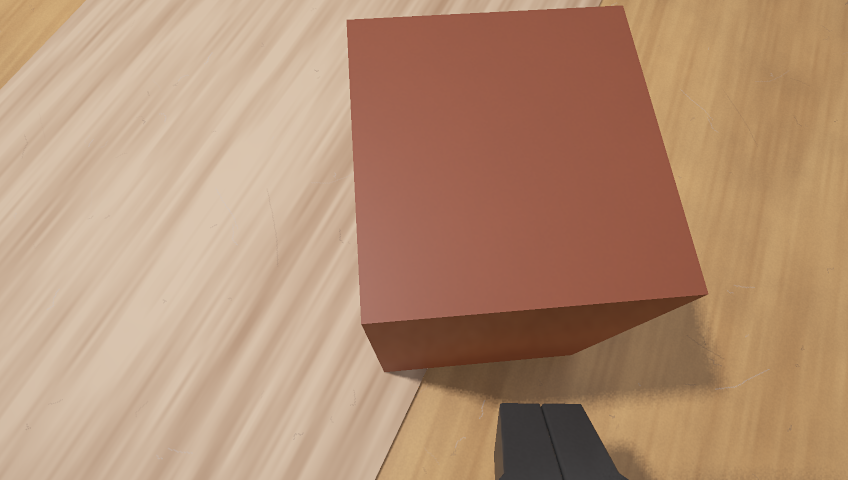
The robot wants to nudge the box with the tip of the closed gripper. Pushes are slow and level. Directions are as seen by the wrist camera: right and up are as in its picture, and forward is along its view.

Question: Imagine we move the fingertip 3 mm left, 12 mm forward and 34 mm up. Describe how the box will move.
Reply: It slides along with almost no turn.
